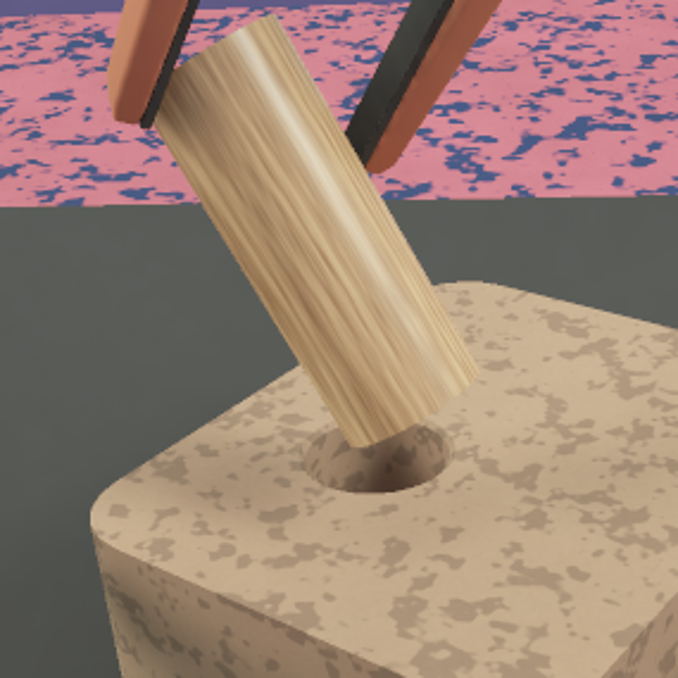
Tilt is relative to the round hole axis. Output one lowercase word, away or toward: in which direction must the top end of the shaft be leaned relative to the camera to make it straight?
toward
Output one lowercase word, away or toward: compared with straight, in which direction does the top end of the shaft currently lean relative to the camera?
away
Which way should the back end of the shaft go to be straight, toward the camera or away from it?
Toward the camera, by 17°.
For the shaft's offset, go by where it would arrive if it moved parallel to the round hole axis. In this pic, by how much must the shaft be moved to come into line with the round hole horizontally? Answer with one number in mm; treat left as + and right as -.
+4 mm
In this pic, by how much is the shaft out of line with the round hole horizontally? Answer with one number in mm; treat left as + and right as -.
-4 mm
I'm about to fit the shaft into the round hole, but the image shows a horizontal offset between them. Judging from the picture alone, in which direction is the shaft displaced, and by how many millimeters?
Right, 4 mm.
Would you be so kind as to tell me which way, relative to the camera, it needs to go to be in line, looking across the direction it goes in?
Away from the camera
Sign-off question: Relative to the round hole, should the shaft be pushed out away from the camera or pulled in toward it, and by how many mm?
Out away from the camera, 12 mm
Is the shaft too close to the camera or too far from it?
Too close
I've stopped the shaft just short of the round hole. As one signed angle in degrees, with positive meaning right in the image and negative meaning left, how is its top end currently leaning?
-27°
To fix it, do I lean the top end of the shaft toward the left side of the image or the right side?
Right side
